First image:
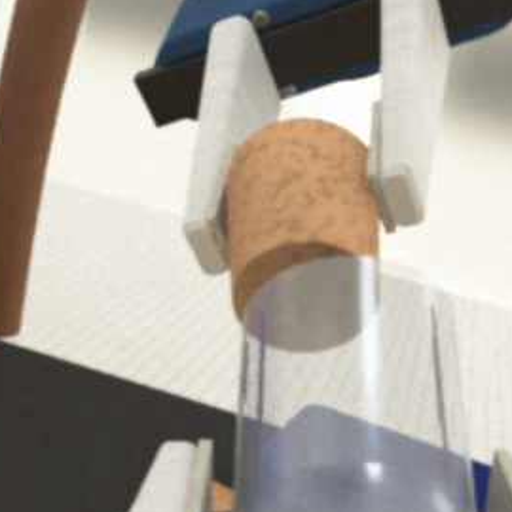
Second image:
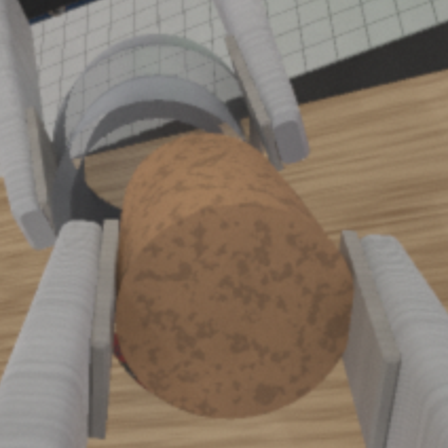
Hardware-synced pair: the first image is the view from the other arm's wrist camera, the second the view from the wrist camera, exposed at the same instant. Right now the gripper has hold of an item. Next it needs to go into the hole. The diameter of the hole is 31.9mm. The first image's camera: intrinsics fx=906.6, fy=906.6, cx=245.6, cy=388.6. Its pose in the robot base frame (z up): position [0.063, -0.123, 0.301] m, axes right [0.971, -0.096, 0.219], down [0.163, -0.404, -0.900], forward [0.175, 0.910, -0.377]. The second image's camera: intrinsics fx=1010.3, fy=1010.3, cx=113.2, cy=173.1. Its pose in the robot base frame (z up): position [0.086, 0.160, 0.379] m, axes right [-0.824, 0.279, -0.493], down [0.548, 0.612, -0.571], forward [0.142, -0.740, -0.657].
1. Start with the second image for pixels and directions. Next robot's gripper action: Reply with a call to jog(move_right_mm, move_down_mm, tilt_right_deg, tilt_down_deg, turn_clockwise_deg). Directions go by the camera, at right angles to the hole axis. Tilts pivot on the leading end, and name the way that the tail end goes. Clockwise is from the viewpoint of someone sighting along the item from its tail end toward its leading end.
jog(-7.8, 1.0, -4, -9, 0)
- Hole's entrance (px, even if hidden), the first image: (347, 326)
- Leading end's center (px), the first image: (305, 300)
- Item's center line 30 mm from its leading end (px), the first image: (303, 206)
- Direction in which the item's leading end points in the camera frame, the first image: [-0.03, 0.73, -0.68]
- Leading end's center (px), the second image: (203, 210)
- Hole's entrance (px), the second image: (158, 206)
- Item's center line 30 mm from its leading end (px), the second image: (227, 289)
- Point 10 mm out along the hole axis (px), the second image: (158, 219)
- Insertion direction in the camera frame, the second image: [0.04, -0.20, 0.98]
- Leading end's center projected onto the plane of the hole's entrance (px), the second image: (201, 201)
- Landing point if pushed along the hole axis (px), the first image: (305, 331)

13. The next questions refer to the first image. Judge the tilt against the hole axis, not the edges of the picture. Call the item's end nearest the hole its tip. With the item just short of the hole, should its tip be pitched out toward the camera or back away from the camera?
Back away from the camera

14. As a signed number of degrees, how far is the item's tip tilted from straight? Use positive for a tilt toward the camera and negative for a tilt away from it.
+10°
